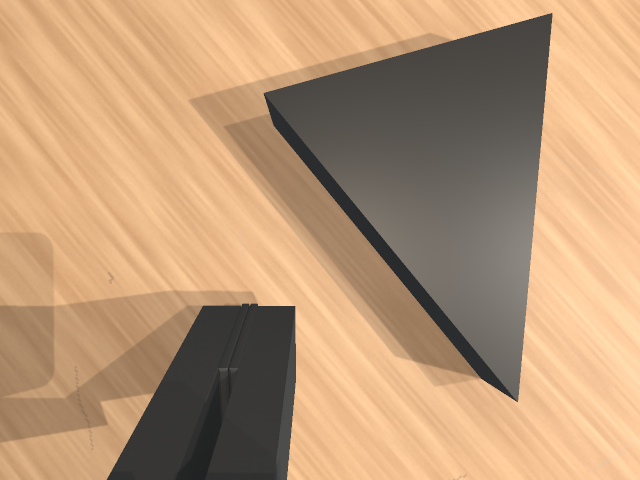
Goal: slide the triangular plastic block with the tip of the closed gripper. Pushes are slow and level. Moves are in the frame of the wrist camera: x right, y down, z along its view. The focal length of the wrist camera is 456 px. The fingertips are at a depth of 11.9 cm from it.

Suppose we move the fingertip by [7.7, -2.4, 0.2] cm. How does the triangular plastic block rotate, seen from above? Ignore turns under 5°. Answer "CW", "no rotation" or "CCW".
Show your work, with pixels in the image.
The push goes from [251, 340] to [542, 247].
In the image, it goes mostly right.
The center of mass is at [431, 175]. Projected to the push's height, it's at [426, 180].
The push's line passes below the center of mass.
Pushing right, below the center of mass, turns it counterclockwise.
Answer: CCW
